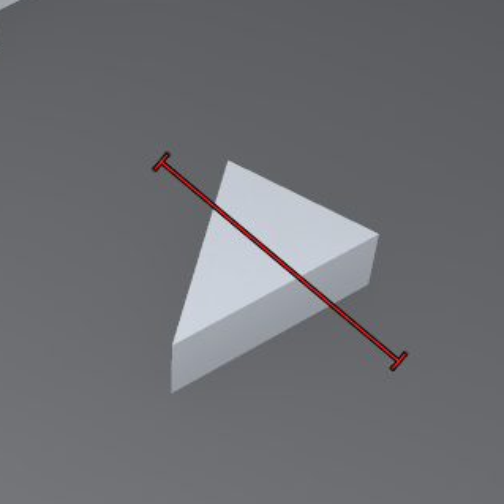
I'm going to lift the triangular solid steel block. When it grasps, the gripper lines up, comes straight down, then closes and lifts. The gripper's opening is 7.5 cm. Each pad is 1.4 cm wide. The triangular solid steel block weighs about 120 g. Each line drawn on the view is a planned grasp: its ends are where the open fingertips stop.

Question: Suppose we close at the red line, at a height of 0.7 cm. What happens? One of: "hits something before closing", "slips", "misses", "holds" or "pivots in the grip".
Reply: holds
